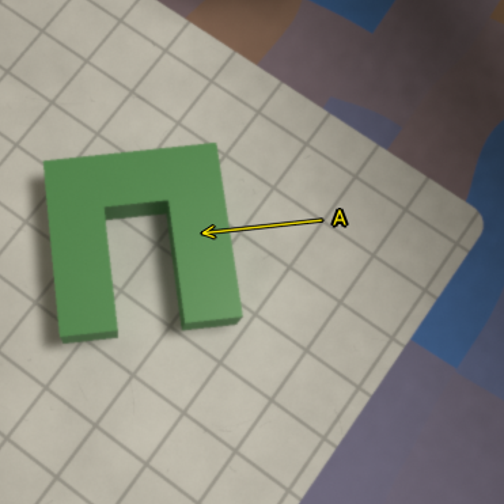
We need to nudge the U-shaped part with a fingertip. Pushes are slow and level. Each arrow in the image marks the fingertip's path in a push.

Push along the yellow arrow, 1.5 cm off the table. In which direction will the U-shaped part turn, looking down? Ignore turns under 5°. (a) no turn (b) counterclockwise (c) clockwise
a
